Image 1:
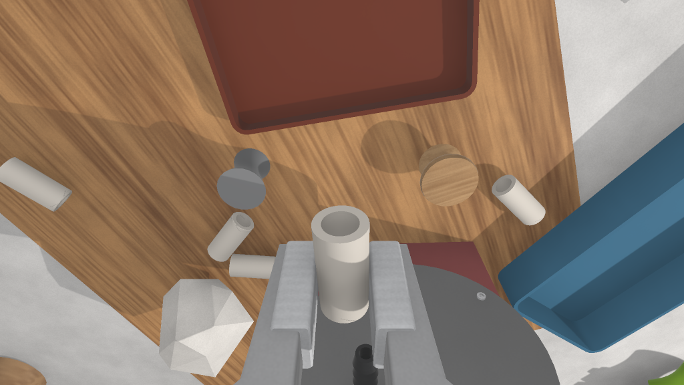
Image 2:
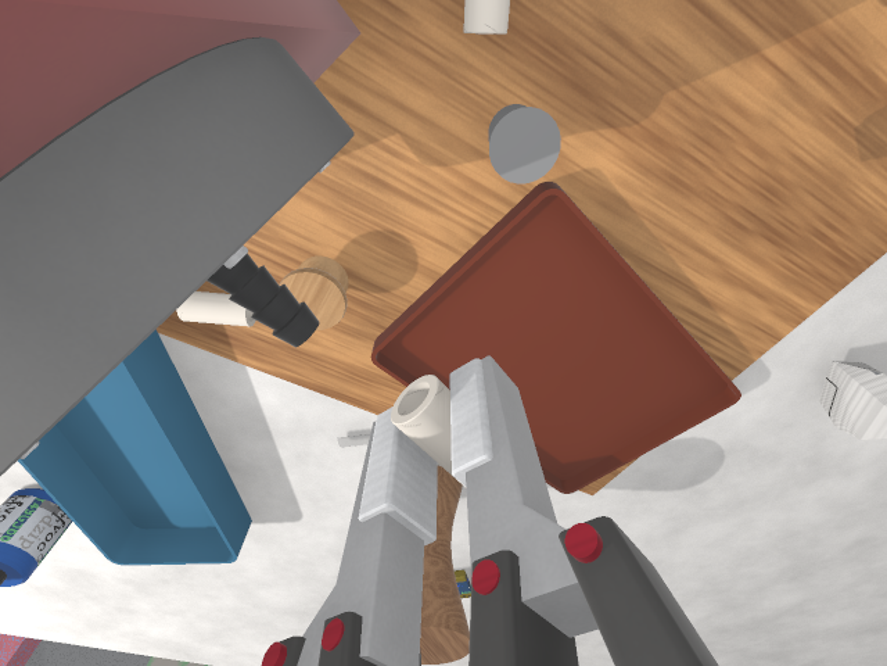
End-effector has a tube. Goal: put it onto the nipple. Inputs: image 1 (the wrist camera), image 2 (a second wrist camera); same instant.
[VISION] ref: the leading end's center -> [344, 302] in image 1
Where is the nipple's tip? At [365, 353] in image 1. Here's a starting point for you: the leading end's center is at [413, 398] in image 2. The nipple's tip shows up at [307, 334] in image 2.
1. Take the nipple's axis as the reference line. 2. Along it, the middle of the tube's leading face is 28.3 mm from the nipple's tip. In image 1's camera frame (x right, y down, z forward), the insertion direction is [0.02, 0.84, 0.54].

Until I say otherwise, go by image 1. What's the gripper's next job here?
Tilt the tube's rear end 3.5 degrees further from the camera, pivoting on its leading end. Shift the tube 7.0 mm to the right and 1.7 mm further from the camera. Then push it straight on.
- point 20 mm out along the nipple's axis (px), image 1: [366, 316]
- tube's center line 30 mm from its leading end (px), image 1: [340, 230]
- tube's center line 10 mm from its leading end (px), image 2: [439, 422]
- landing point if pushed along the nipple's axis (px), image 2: [327, 321]
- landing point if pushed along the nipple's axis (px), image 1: [346, 357]
